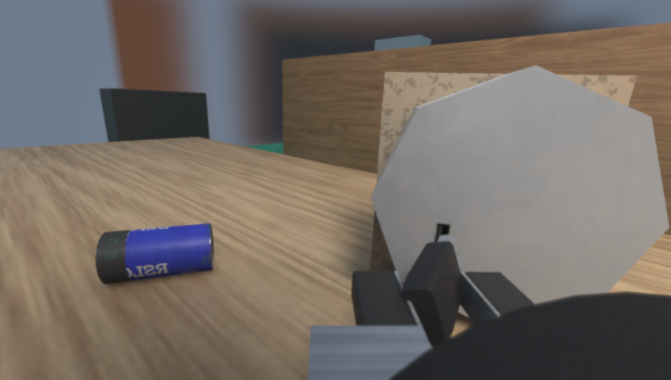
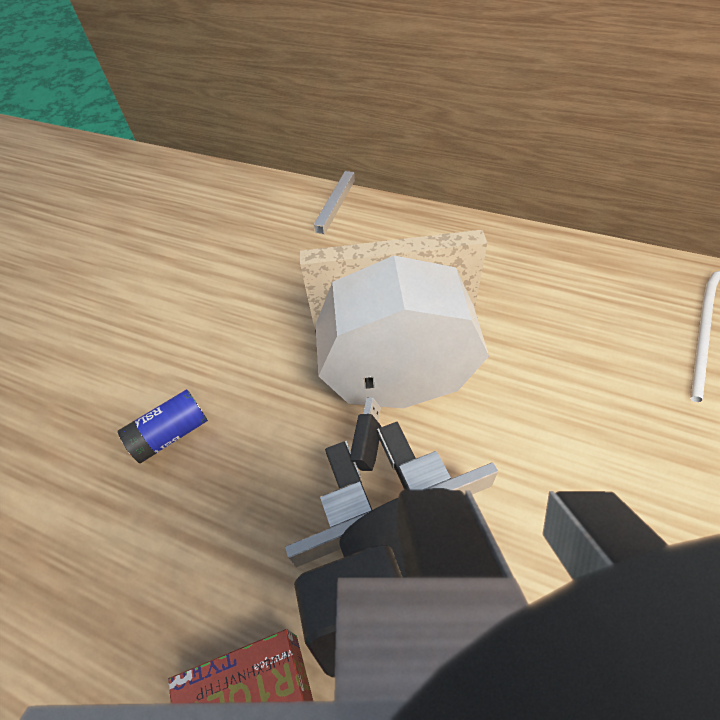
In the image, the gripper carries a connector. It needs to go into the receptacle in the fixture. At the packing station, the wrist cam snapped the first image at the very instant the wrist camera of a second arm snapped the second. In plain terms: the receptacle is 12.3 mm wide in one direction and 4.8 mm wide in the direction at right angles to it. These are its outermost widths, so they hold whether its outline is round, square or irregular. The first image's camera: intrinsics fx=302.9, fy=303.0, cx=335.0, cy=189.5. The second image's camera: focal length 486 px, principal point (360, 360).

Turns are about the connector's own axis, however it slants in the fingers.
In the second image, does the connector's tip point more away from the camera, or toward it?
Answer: Away

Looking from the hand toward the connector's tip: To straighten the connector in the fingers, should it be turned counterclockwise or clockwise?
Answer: Clockwise

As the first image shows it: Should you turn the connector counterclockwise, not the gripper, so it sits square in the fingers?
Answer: No

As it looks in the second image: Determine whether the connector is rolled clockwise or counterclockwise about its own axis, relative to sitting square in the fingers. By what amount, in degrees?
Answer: 22° counterclockwise

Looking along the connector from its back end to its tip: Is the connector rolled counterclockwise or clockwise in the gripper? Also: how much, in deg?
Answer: 22° counterclockwise
